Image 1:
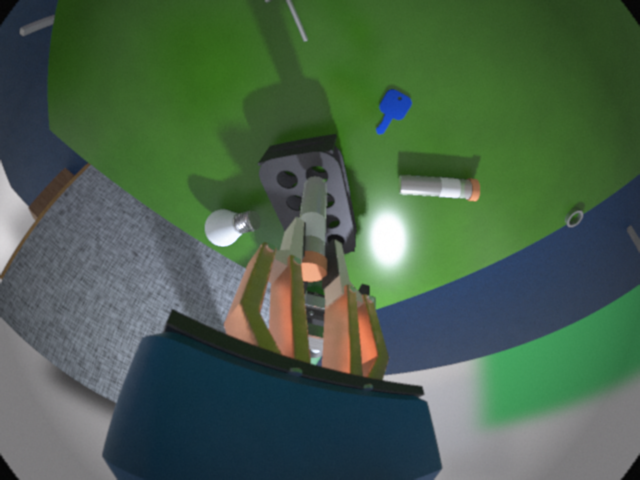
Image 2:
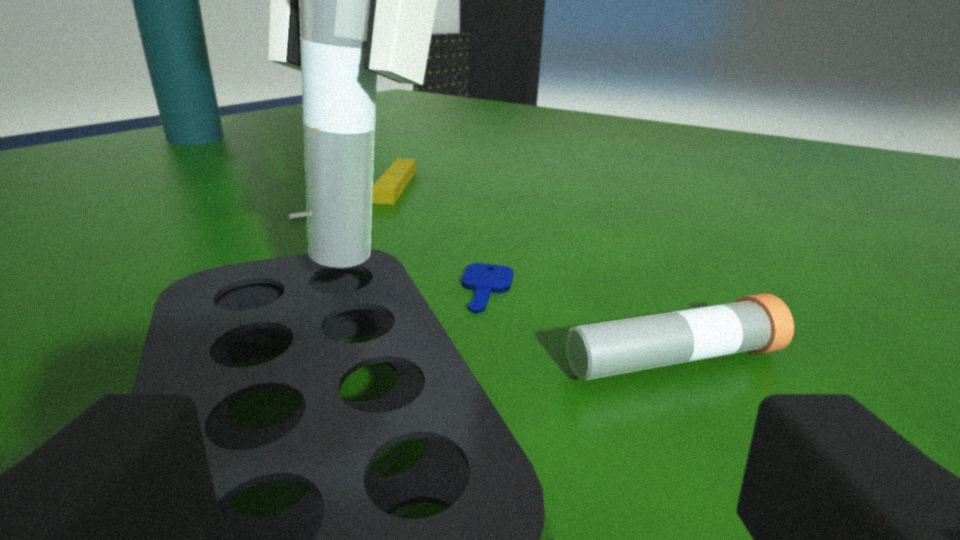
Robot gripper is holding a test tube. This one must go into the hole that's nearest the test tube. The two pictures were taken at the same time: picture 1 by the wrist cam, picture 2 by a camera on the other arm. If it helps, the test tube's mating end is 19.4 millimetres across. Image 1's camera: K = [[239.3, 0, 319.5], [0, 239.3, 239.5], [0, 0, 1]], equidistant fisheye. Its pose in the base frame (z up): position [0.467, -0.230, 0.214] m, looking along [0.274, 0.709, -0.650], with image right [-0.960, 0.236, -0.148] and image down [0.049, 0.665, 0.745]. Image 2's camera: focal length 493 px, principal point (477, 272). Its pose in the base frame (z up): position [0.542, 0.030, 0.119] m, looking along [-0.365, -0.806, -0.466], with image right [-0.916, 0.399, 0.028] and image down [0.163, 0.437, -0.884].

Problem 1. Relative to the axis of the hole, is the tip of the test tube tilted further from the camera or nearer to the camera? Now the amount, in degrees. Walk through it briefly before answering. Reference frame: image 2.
Tip at (339, 254)
50 mm back along its center line: (339, 95)
If it were straight, that would be at (321, 92)
The difference has a component of 2.1 px nearer to the camera
At about 0.55 px/mm, that's 2.1 / 0.55 = 3.8 mm
Its back end leans asin(3.8 / 50) = 4° that way, so its tip points further from the camera
Answer: 4 degrees further
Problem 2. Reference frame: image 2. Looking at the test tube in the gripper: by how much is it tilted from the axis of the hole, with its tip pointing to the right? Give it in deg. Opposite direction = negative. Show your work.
Tip at (339, 254)
50 mm back along its center line: (339, 95)
If it were straight, that would be at (321, 92)
The difference has a component of 17.8 px to the right
At about 3.76 px/mm, that's 17.8 / 3.76 = 4.7 mm
Its back end leans asin(4.7 / 50) = 5° that way, so its tip points to the left
Answer: -5
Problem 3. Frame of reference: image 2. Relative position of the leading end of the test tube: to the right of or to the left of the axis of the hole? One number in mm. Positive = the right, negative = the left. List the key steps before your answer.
Tip at (339, 254), hole at (341, 278)
Gap along the axis ≈ 10.1 mm
Pushed straight in, it lands at (342, 282)
Its miss has a component of 1.1 px to the right
Scale that way ≈ 3.08 px/mm
Offset = 1.1 / 3.08 = 0.4 mm
Answer: 0.4
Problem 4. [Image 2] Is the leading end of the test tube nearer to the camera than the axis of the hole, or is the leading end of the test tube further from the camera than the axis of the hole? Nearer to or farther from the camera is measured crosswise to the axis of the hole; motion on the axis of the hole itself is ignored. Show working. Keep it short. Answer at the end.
Image 2: tip at (339, 254), hole at (341, 278)
Image 1: tip at (315, 184), hole at (316, 175)
Let g be the gap along the axis, d the offset away from image 2's camera, and s the offset to the right in image 2
s ≈ 0.3 mm
In image 2 it looks 7.7 mm out along the axis: 0.88 g + 0.47 d = 7.7
In image 1 it looks 7.8 mm out along the axis: 0.57 g - 0.77 d - 0.29 s = 7.8
Solving: g = 10.2 mm, d = -2.7 mm
Answer: nearer
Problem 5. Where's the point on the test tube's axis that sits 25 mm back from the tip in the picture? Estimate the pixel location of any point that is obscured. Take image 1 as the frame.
(313, 204)
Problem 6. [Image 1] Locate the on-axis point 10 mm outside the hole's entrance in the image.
(314, 182)
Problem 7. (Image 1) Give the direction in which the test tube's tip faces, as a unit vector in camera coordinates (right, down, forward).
[0.04, -0.79, 0.61]
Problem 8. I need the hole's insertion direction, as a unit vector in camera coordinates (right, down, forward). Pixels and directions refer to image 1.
[0.15, -0.75, 0.65]
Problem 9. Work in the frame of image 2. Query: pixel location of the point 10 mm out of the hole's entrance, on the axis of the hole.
(338, 251)
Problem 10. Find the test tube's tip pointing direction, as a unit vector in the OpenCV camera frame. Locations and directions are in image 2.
[-0.14, 0.85, 0.50]
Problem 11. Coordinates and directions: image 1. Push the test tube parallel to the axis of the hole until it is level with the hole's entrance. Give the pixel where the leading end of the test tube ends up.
(317, 178)
